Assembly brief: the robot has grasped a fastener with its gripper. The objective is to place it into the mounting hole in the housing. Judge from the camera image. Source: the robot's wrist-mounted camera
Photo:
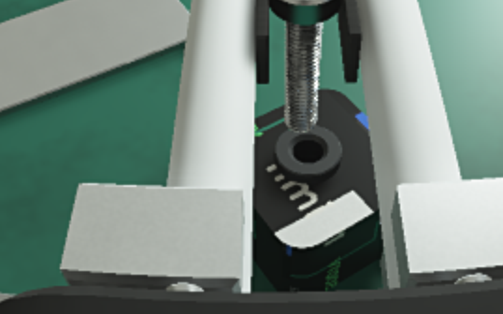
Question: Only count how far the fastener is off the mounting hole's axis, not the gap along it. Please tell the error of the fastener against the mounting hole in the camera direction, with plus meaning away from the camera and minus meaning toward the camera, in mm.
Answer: -4.8 mm
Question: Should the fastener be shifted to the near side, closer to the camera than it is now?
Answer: No
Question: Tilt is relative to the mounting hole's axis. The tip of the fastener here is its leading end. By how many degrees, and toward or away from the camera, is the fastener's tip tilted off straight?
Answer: 1.9 degrees, away from the camera.
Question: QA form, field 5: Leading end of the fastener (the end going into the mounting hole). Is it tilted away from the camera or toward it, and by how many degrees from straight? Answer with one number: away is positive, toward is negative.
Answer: 1.9°
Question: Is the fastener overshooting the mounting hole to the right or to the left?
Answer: left
